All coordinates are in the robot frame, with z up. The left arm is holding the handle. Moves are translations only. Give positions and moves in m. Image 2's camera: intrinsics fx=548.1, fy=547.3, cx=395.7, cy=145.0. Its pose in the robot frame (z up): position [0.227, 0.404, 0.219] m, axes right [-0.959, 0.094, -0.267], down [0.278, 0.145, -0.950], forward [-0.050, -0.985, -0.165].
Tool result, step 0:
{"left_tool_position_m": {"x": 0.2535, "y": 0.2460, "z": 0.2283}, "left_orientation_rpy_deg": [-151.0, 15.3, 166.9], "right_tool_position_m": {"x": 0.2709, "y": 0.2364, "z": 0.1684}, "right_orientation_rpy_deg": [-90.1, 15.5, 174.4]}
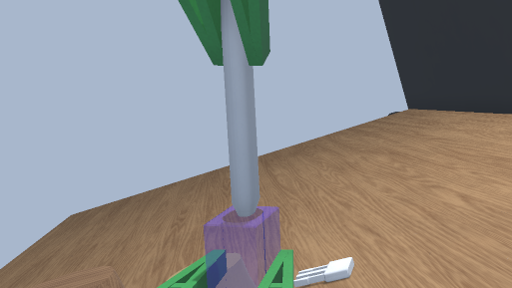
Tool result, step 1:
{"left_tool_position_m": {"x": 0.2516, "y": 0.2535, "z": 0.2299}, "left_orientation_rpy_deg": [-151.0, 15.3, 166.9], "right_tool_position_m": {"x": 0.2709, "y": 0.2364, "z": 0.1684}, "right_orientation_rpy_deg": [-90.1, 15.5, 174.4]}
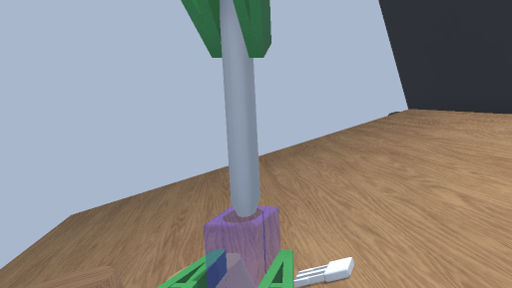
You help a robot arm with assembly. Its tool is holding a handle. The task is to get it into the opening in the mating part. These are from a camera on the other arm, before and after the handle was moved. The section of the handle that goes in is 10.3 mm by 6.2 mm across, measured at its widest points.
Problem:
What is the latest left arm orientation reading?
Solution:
[-151.0, 15.3, 166.9]
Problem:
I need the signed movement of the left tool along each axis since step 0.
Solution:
{"x": -0.0019, "y": 0.0075, "z": 0.0016}
